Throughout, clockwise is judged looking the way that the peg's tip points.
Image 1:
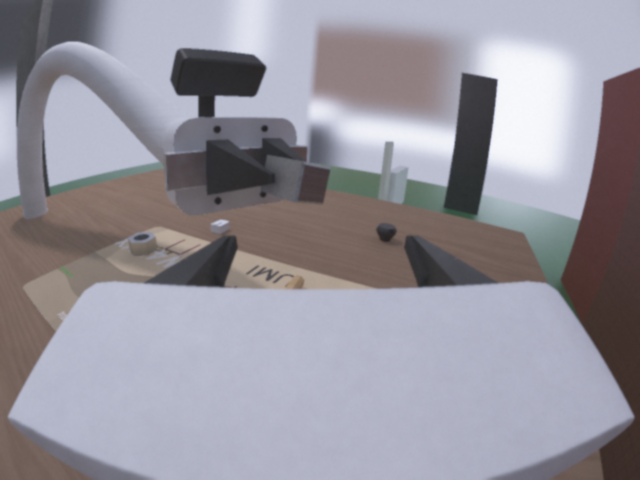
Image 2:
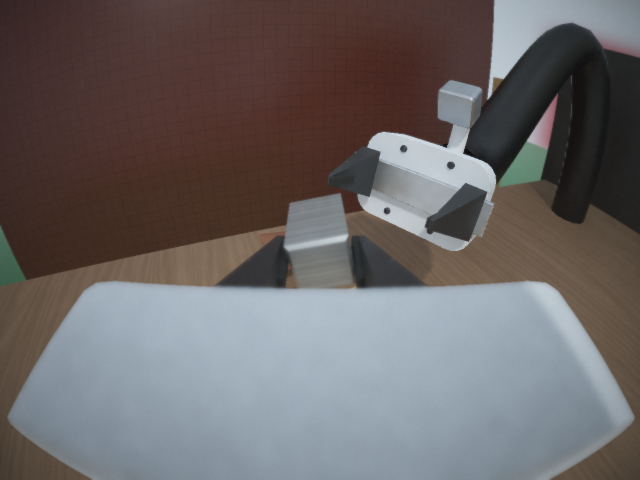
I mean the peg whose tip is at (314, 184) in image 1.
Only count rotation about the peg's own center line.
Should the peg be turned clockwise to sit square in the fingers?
Yes
